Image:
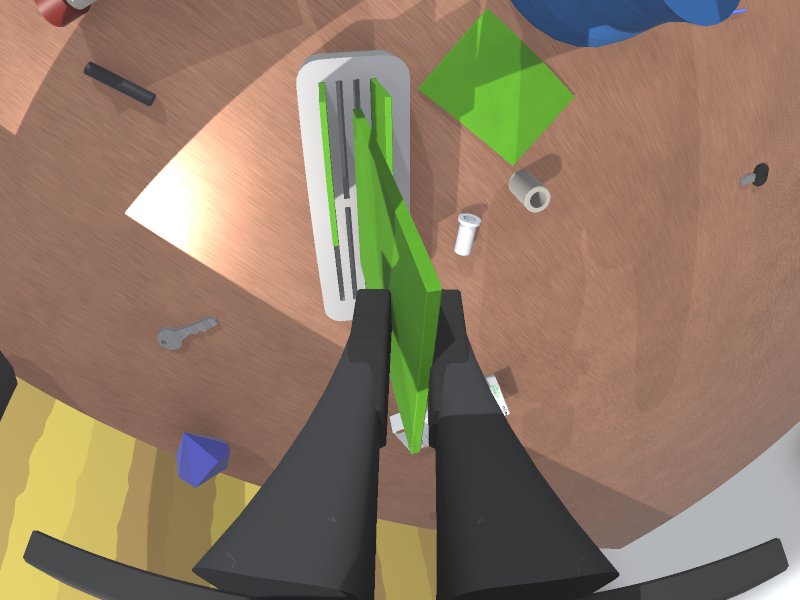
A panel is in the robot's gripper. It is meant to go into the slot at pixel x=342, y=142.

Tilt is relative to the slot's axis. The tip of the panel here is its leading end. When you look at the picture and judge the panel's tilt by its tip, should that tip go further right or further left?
The tip should go further right.
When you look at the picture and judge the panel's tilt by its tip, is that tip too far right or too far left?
The tip is too far left.
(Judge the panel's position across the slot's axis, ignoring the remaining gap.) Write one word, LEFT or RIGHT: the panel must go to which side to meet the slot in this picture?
LEFT
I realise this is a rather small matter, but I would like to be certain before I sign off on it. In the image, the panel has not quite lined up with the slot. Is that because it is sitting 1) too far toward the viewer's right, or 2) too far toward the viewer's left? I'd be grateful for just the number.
1
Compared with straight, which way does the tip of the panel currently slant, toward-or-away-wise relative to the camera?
Toward the camera
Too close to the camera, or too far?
Too close.
